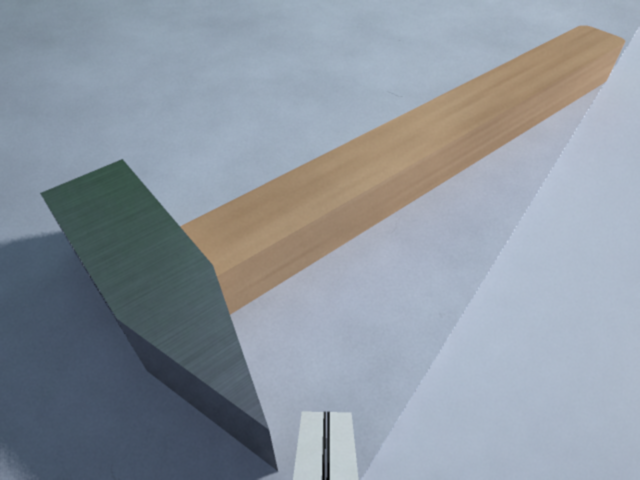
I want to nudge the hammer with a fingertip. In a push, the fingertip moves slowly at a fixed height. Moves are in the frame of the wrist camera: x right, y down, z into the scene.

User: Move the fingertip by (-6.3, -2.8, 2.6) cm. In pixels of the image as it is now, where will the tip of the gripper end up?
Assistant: (107, 304)

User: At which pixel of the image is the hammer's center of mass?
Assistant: (201, 257)

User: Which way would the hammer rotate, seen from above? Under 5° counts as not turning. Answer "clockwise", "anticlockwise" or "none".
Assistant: clockwise

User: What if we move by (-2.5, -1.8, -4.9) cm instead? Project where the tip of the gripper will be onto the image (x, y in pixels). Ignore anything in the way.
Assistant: (143, 457)
